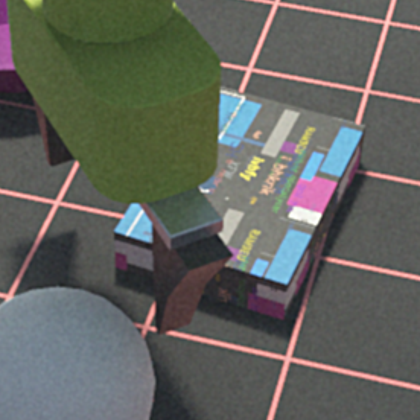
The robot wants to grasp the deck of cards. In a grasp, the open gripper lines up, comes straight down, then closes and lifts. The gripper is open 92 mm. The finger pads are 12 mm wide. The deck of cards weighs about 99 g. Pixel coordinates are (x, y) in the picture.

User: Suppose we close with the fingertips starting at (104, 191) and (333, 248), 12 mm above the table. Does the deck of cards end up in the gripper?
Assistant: Yes.
